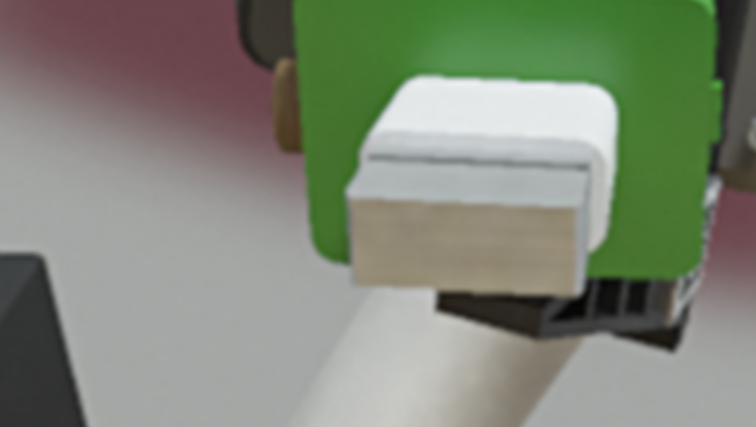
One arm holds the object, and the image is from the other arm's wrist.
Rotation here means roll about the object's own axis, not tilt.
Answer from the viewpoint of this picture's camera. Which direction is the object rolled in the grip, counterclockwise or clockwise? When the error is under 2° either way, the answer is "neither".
counterclockwise
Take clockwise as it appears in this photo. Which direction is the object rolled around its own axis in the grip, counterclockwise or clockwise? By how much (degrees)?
counterclockwise, 7°
